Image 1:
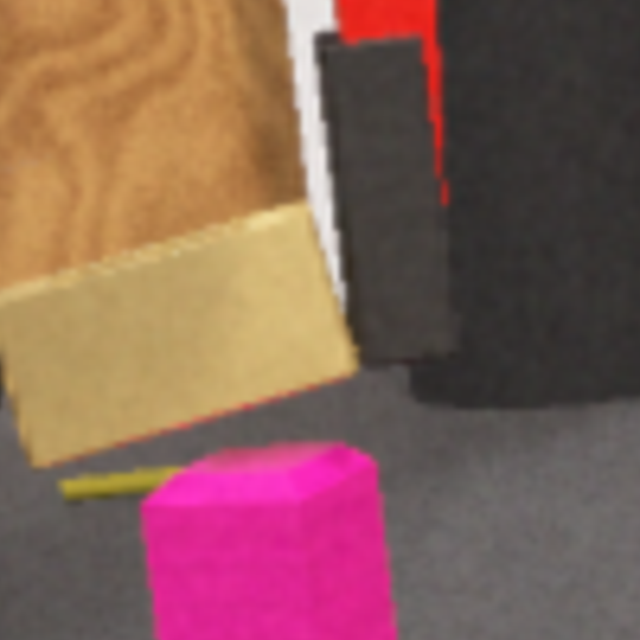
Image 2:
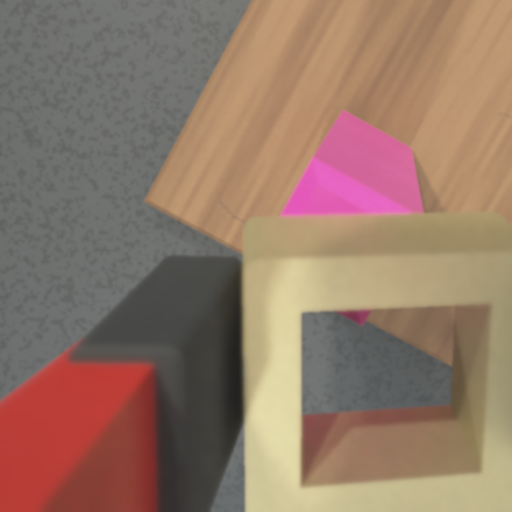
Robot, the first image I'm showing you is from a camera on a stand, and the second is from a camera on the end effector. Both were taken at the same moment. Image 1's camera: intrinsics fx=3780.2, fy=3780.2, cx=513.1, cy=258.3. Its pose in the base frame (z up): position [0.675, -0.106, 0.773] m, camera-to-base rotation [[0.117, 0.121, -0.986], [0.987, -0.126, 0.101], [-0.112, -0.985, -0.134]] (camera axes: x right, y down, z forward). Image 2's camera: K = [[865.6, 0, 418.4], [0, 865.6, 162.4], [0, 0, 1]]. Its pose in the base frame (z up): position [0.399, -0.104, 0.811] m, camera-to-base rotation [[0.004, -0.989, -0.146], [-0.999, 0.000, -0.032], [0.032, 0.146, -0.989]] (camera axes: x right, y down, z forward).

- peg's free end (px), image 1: [256, 459]
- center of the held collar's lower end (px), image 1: [196, 408]
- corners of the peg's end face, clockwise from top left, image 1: [172, 474], [229, 447], [339, 443], [285, 471]
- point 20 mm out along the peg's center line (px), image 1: [226, 212]
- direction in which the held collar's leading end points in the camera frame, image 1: [0.28, 0.96, 0.07]
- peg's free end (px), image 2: [336, 247]
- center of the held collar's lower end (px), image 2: [374, 335]
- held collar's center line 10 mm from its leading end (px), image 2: [389, 379]
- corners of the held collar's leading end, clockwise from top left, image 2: [243, 215], [504, 210], [491, 441], [245, 460]
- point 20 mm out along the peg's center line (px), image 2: [322, 304]
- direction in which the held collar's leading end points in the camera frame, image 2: [-0.19, -0.22, 0.96]
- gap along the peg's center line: 3.3 mm
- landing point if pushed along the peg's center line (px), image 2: [375, 325]
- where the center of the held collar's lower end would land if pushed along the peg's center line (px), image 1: [201, 447]
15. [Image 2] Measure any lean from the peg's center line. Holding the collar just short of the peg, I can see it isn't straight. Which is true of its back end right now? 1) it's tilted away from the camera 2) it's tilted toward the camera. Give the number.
1
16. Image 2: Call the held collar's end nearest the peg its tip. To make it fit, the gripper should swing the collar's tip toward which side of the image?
Right
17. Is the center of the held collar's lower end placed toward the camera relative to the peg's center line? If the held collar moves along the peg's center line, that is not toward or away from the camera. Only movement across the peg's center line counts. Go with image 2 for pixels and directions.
no
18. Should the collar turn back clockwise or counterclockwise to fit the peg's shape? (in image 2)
clockwise
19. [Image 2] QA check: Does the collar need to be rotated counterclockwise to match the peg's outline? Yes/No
No
